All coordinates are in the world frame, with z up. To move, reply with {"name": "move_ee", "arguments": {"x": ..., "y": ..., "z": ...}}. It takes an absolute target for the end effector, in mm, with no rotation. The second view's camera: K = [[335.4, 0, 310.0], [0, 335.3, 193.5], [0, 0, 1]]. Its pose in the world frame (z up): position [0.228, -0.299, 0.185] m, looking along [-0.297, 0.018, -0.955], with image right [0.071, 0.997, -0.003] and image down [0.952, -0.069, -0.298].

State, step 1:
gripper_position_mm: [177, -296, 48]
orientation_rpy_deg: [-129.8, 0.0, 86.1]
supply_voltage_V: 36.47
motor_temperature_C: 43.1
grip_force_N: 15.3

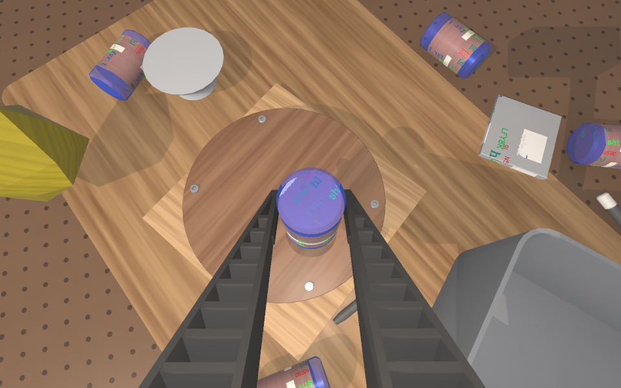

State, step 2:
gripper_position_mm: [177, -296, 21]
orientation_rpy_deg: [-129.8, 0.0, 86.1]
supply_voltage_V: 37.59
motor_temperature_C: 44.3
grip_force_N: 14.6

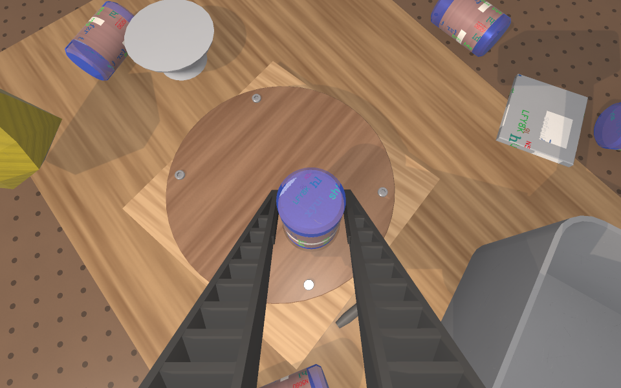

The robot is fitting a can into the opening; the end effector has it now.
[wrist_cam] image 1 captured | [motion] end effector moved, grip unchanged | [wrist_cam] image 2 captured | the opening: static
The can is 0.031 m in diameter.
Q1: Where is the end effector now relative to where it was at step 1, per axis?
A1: [0, 0, -27]

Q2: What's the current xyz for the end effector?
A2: [177, -296, 21]

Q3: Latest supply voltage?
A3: 37.59 V
